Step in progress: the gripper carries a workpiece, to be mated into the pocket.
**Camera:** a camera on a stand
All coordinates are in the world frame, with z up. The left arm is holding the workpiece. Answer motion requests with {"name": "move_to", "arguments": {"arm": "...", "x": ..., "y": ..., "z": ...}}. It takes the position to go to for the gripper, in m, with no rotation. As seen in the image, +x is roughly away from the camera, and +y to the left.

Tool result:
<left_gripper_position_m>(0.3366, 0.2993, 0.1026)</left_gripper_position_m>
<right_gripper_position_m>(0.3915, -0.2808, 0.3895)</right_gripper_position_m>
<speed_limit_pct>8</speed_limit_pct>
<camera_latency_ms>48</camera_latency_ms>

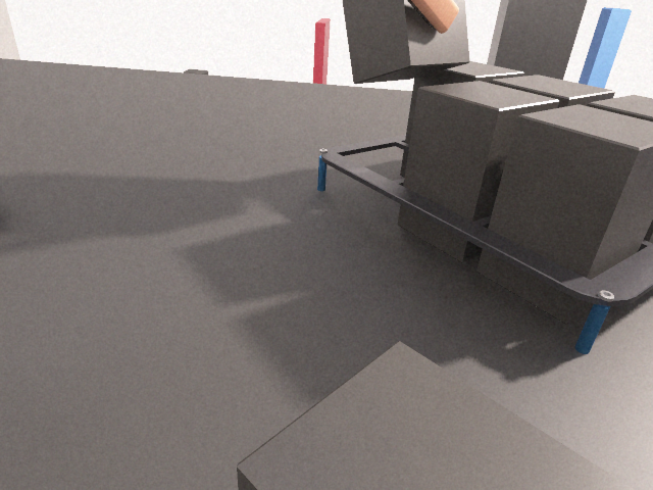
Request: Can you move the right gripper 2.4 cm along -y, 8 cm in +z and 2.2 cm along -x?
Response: {"name": "move_to", "arguments": {"arm": "right", "x": 0.3695, "y": -0.3048, "z": 0.4695}}
